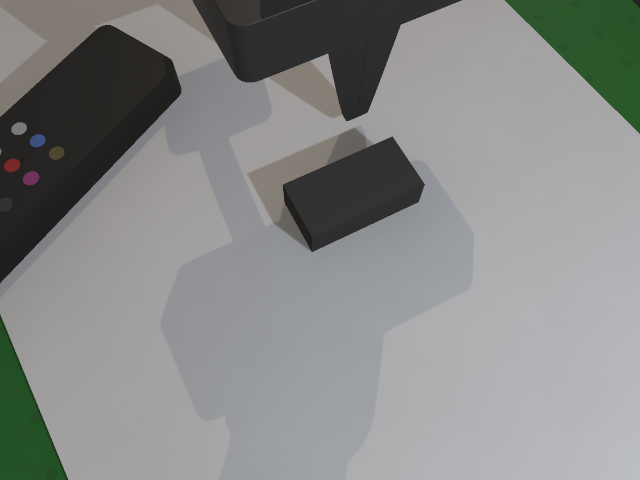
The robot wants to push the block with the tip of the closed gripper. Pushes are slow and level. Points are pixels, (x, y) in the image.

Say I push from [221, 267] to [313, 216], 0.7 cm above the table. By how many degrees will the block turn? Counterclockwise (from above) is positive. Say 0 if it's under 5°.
0
